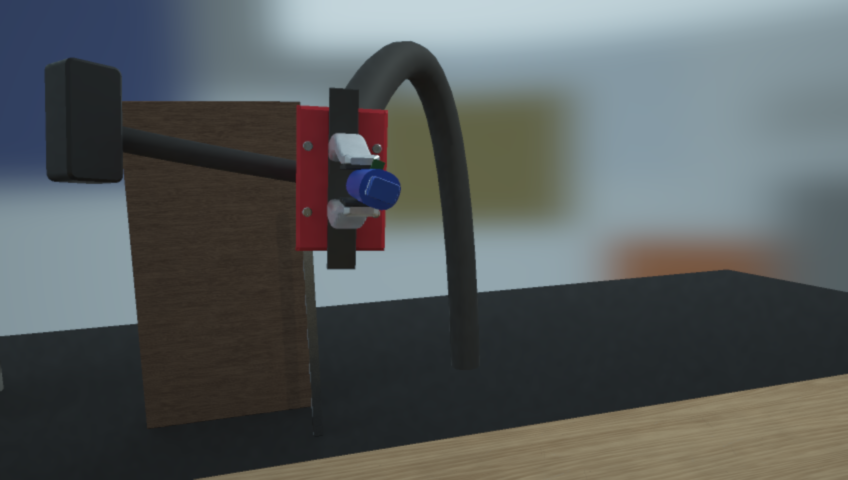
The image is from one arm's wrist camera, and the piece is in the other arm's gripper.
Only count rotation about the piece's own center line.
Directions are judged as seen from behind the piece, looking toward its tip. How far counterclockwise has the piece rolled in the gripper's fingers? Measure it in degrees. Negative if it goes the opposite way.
19
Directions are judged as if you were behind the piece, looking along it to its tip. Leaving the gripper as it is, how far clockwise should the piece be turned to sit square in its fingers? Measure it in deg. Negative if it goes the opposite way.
19
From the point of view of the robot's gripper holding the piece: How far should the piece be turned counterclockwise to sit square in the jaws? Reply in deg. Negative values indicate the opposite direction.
-19
